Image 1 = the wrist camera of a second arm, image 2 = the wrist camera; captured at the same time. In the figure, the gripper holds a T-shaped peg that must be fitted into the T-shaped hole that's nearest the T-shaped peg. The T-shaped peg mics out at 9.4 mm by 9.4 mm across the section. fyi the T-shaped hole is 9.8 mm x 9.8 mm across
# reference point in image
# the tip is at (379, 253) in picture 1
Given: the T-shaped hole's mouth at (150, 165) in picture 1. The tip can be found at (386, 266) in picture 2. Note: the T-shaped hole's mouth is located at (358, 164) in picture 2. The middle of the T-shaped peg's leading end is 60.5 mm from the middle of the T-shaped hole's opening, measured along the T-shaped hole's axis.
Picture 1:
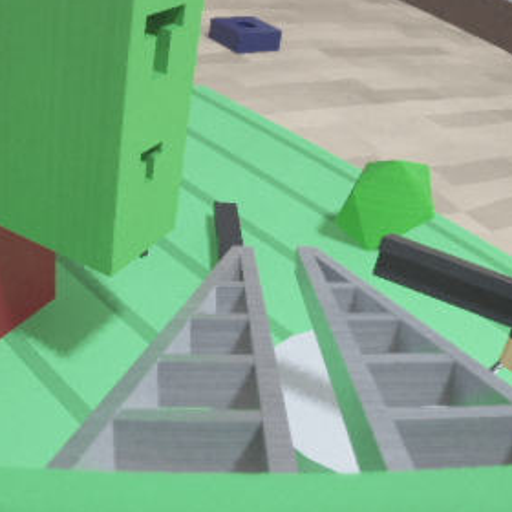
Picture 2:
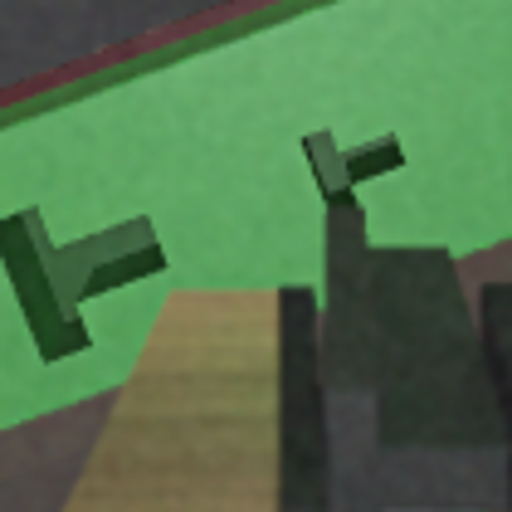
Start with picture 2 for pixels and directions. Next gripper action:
Twist the T-shaped peg 20.3 degrees counterclockwise, as seen from its back end. Then slide it straight in.

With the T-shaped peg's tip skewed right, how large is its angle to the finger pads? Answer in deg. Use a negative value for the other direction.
1.5
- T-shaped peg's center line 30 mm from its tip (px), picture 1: (505, 301)
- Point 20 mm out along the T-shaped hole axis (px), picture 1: (220, 192)
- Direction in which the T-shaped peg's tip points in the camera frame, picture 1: [-0.86, -0.34, 0.37]
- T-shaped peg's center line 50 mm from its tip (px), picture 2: (413, 450)
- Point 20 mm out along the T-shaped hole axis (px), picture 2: (365, 191)
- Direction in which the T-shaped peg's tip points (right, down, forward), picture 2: [0.03, -0.11, 0.99]
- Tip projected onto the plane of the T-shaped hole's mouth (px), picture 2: (357, 164)
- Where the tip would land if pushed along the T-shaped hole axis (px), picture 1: (150, 164)
